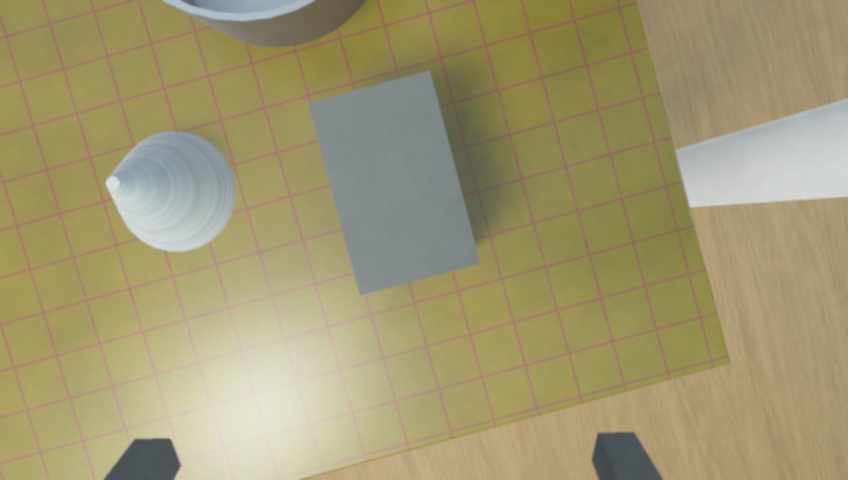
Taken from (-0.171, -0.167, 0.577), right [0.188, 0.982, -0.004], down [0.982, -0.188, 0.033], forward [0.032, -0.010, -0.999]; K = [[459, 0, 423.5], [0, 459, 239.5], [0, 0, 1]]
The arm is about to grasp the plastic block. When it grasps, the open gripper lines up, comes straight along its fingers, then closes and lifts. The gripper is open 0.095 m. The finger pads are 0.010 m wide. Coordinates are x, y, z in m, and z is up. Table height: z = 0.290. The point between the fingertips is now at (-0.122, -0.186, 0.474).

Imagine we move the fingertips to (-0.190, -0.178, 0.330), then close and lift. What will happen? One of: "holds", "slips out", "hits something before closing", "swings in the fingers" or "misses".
holds

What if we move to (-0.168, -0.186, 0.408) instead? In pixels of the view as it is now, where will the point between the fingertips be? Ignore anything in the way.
(376, 240)
